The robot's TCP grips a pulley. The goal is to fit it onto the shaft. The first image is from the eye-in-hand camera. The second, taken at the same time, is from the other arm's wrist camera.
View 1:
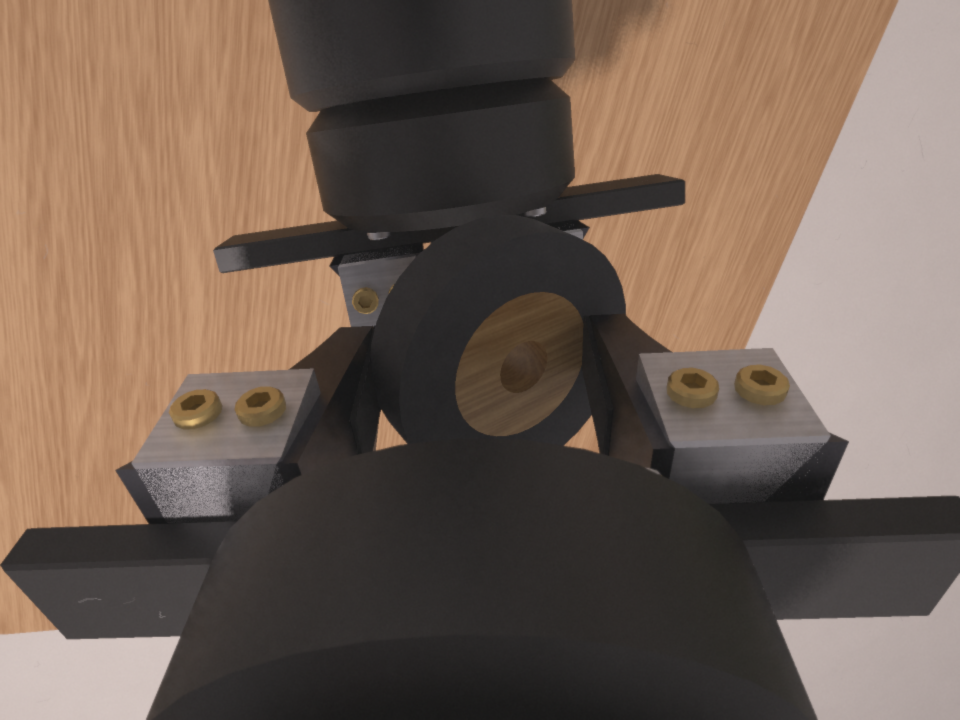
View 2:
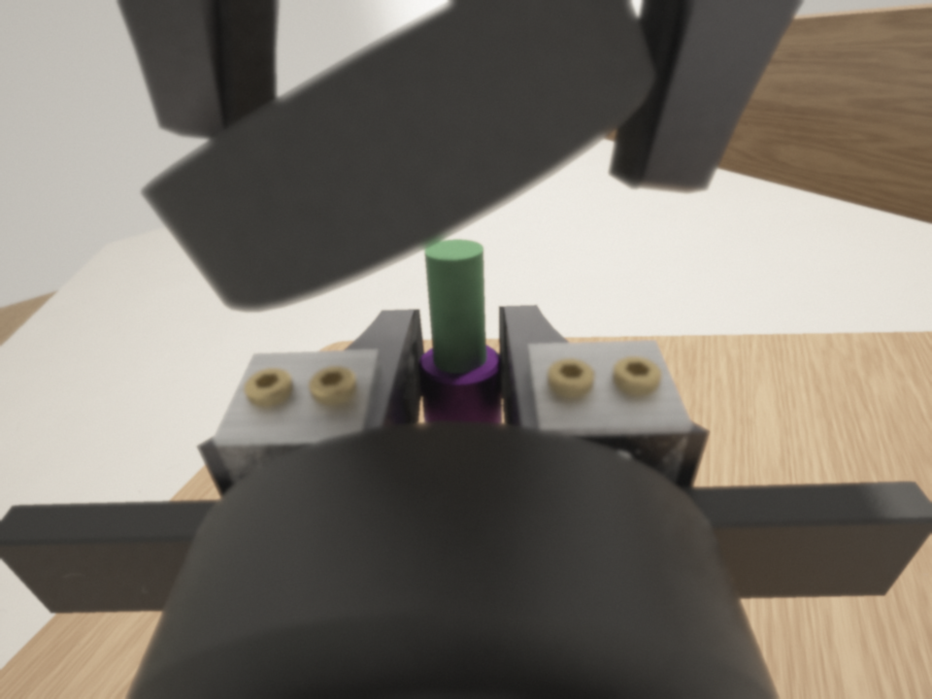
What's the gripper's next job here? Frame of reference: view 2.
Swing the pulley's back end 24° right and 4° to the near side, pivoting on its leading end. Move the pulley 2.5 mm right and 26.4 mm to the far side. Then guide it straight on.
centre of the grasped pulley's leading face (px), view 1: [486, 339]
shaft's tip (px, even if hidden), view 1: [484, 405]
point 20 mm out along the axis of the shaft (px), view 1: [497, 459]
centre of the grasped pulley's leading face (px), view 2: [430, 187]
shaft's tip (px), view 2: [453, 248]
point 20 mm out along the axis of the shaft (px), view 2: [446, 114]
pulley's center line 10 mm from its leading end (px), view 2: [382, 94]
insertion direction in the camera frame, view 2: [0.04, 0.87, 0.50]
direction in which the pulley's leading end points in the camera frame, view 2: [0.45, 0.80, 0.41]
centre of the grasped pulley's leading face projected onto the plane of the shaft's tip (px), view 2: [440, 325]
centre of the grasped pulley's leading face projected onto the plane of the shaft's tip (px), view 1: [475, 304]
